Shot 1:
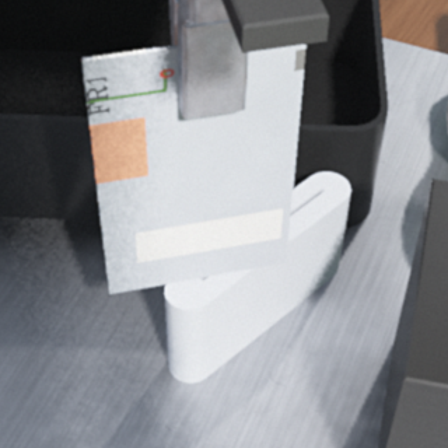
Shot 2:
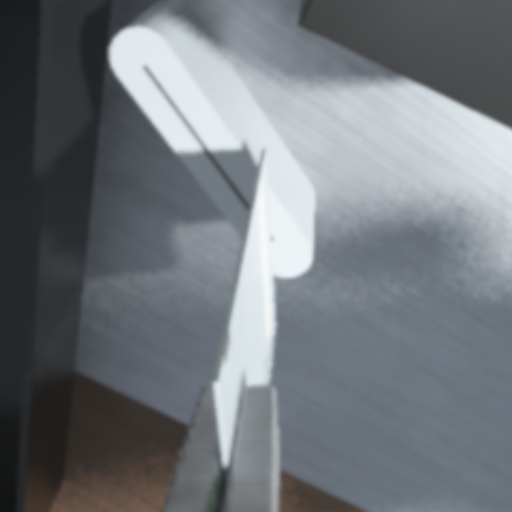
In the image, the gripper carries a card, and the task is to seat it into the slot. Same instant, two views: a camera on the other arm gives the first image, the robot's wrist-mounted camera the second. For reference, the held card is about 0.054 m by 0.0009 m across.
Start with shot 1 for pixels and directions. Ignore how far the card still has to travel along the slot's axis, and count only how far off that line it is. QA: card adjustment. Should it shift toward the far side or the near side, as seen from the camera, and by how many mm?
Far side, 18.8 mm
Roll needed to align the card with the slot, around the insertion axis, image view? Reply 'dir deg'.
ccw 31
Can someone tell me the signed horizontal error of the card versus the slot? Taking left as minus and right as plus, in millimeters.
-19.7 mm
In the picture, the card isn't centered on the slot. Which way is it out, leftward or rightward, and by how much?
Leftward, 19.7 mm
